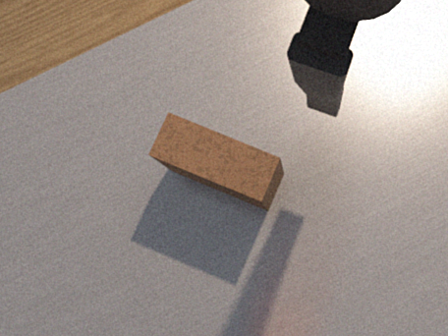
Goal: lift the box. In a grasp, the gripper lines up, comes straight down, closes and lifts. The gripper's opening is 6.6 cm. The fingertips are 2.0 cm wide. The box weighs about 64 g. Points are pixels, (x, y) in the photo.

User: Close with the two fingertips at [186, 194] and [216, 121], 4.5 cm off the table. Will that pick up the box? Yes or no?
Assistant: Yes
